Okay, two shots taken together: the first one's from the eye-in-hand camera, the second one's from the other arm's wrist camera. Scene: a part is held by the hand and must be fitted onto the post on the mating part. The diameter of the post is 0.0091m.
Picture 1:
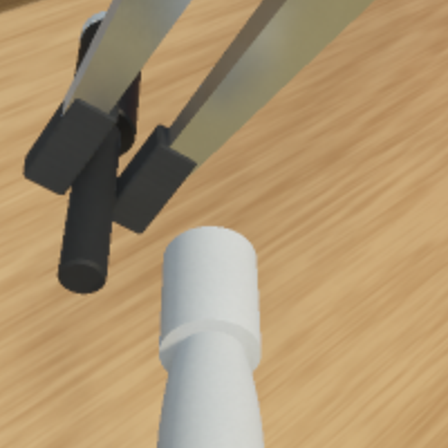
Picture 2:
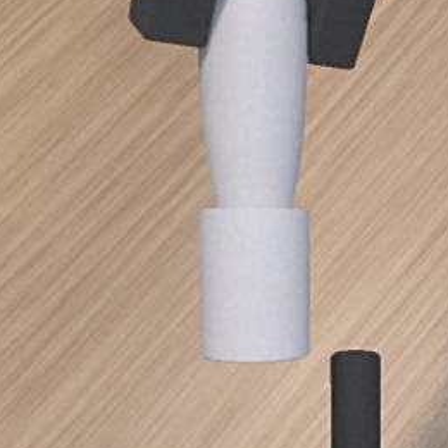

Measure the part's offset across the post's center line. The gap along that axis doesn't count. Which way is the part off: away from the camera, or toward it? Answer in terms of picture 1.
toward

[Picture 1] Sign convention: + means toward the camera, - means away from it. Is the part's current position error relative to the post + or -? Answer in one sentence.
The error is +.

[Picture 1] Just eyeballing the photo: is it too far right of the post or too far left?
It's too far right.
